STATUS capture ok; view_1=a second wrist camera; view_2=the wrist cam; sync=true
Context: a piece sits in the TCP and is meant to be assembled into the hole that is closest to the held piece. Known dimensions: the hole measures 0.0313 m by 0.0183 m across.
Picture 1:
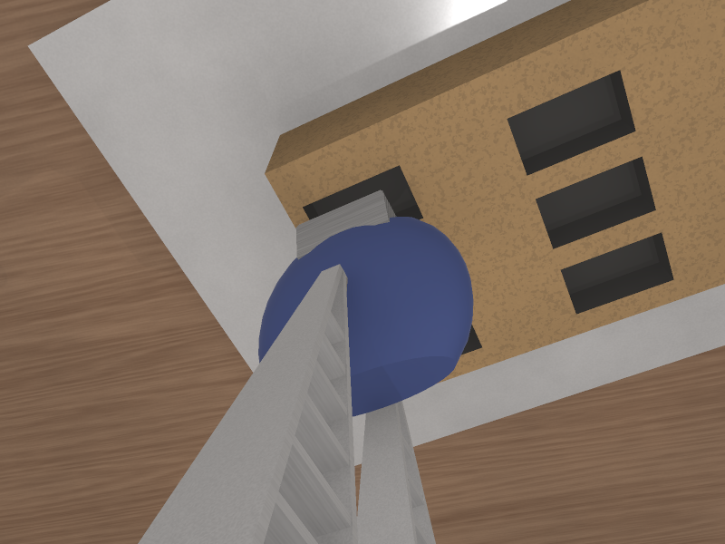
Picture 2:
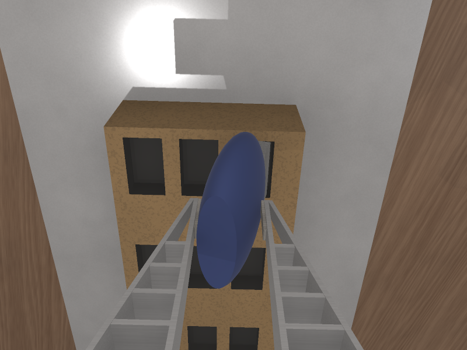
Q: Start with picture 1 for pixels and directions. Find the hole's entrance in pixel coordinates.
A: (363, 212)
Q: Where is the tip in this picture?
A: (348, 224)
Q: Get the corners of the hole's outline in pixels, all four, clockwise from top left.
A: (302, 207), (399, 165), (423, 218), (329, 256)
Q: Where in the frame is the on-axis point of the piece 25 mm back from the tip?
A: (356, 282)
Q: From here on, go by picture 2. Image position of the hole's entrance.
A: (253, 170)
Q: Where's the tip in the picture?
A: (253, 165)
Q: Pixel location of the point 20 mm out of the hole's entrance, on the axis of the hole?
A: (254, 192)
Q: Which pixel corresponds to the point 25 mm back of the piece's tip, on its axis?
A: (241, 192)
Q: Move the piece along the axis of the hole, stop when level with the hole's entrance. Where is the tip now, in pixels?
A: (253, 161)
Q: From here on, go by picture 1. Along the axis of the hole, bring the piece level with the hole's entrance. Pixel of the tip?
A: (349, 218)
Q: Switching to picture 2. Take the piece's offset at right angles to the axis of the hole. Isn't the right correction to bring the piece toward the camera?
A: No
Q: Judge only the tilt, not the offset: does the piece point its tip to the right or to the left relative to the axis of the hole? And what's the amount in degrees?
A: 14° right
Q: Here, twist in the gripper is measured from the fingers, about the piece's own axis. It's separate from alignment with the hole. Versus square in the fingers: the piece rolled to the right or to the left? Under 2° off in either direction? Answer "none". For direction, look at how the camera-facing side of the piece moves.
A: none
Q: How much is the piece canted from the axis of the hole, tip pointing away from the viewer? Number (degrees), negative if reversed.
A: 1
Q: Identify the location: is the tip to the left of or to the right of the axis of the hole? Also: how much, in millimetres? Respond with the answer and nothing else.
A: 0.4 mm right
